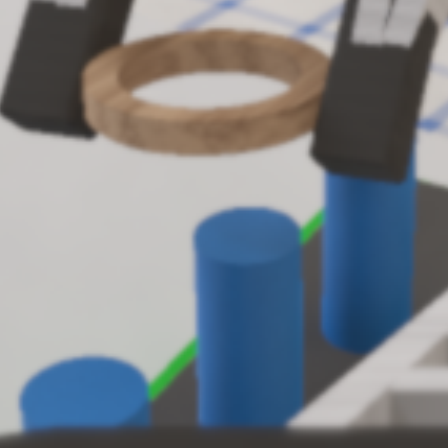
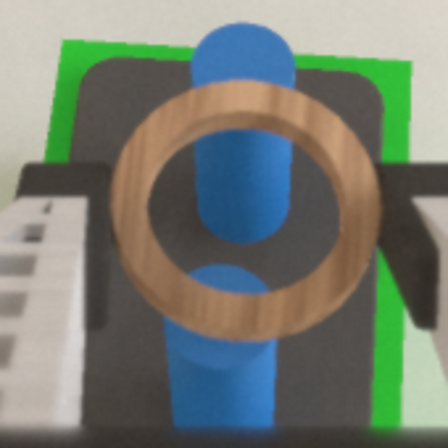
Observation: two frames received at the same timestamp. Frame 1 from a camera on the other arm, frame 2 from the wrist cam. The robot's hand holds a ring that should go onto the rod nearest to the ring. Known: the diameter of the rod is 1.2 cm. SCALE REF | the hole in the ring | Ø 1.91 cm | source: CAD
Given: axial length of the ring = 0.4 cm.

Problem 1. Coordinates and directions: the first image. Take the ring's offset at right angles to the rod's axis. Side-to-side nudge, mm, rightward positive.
3.4 mm

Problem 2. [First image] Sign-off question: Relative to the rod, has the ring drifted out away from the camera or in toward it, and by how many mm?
In toward the camera, 1.5 mm

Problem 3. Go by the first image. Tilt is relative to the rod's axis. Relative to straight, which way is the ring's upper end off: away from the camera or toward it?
Its upper end is off away from the camera.
